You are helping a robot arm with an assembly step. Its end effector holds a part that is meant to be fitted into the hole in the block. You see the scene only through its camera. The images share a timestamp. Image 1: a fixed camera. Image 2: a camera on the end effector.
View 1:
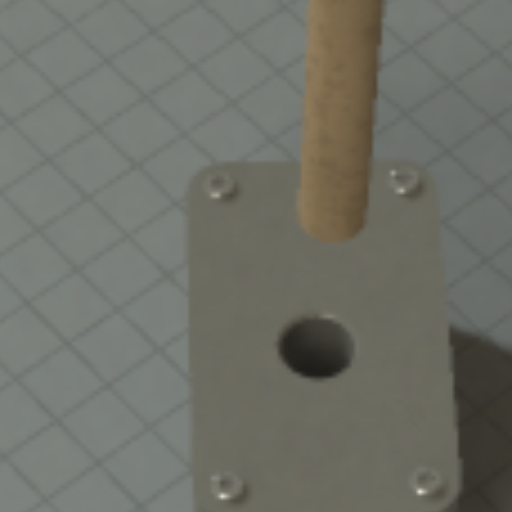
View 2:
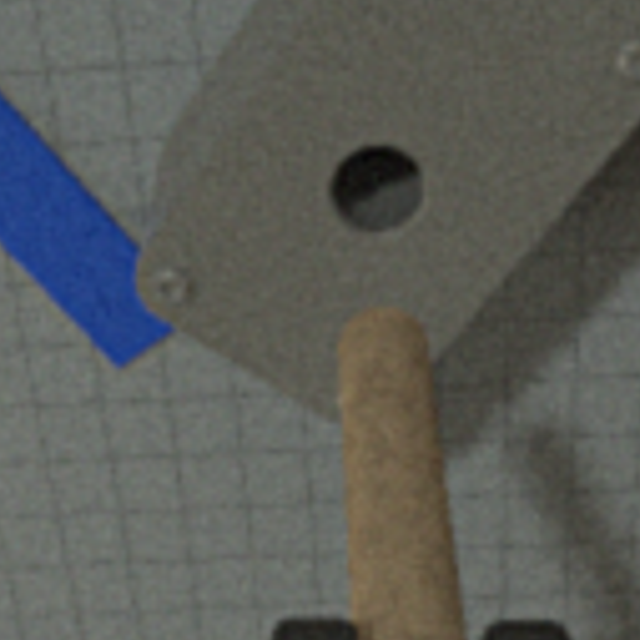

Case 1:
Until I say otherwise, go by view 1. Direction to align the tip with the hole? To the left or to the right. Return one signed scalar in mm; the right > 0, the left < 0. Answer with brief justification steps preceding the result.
Tip at (332,215), hole at (318,345)
Gap along the axis ≈ 36.3 mm
Pushed straight in, it lands at (326,355)
Its miss has a component of 8.5 px to the right
Scale that way ≈ 6.29 px/mm
Offset = 8.5 / 6.29 = 1.4 mm
Answer: -1.4
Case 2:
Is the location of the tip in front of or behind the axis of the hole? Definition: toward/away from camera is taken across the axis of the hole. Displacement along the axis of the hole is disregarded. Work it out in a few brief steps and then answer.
View 1: tip at (332,215), hole at (318,345)
View 2: tip at (383,346), hole at (378,191)
Let g be the gap along the axis, d the offset away from view 1's camera, and s the offset to the right in view 1
s ≈ 1.4 mm
In view 1 it looks 19.2 mm out along the axis: 0.57 g + 0.82 d = 19.2
In view 2 it looks 16.9 mm out along the axis: 0.41 g - 0.66 d + 0.62 s = 16.9
Solving: g = 36.2 mm, d = -1.8 mm
Answer: in front
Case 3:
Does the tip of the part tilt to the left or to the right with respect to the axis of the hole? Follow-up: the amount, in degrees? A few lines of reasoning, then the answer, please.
Tip at (332,215)
30 mm back along its center line: (341,79)
If it were straight, that would be at (338,83)
The difference has a component of 2.8 px to the right
At about 7.23 px/mm, that's 2.8 / 7.23 = 0.4 mm
Its back end leans asin(0.4 / 30) = 1° that way, so its tip points to the left
Answer: left, 1°
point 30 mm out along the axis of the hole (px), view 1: (322,231)
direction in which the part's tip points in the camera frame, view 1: [-0.03, 0.53, 0.85]
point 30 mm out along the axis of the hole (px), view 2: (383,302)
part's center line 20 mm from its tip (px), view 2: (391,441)
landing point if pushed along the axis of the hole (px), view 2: (377,207)
